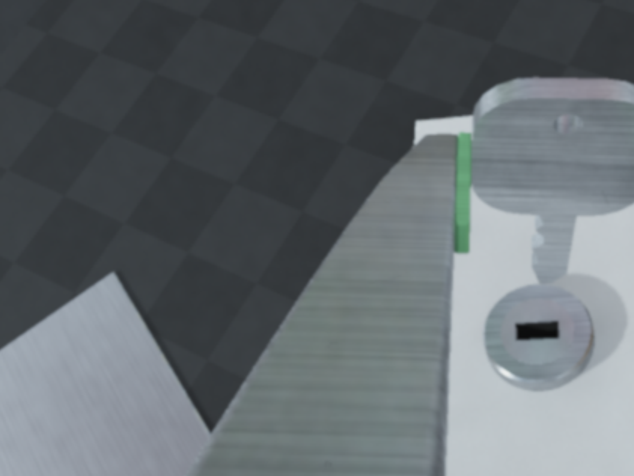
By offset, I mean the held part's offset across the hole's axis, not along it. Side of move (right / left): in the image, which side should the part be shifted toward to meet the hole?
Left
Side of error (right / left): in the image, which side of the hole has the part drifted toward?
Right
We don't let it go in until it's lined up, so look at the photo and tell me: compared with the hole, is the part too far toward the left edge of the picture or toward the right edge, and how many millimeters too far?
Toward the right edge, 3.1 mm
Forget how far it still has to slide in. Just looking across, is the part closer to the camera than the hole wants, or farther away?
farther away
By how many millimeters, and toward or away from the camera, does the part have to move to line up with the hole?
4.9 mm toward the camera.
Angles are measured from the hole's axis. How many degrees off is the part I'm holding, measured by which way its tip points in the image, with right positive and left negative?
-10°
